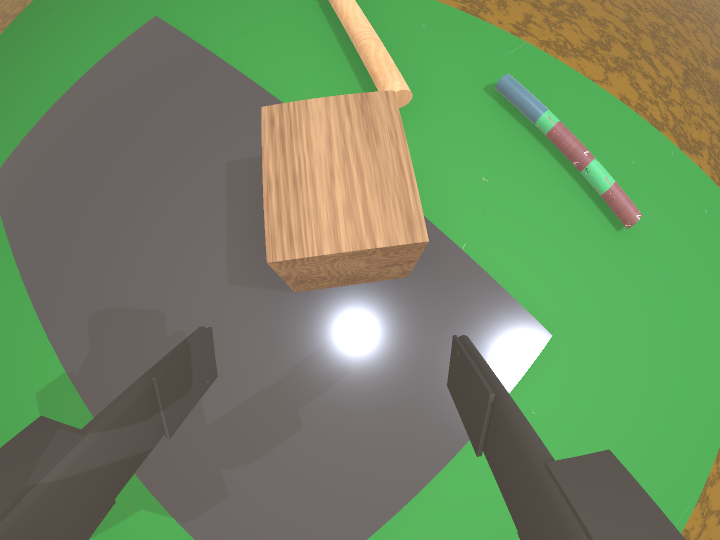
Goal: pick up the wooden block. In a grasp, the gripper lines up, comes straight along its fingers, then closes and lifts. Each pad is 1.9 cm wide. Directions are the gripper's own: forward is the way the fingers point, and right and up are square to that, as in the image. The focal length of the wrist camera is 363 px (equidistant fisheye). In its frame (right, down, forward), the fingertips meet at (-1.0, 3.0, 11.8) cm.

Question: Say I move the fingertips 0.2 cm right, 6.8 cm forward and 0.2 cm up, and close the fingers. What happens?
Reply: It slips out as the fingers close.

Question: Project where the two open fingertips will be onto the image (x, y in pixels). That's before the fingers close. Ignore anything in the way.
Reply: (267, 297) and (424, 301)

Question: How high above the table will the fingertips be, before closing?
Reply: 1.6 cm

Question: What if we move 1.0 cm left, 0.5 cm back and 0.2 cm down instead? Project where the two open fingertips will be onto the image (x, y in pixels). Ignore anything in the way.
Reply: (184, 361) and (422, 374)

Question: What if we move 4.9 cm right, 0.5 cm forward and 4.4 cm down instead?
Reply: (353, 452) and (542, 442)

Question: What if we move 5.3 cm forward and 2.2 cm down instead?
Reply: (259, 350) and (421, 356)
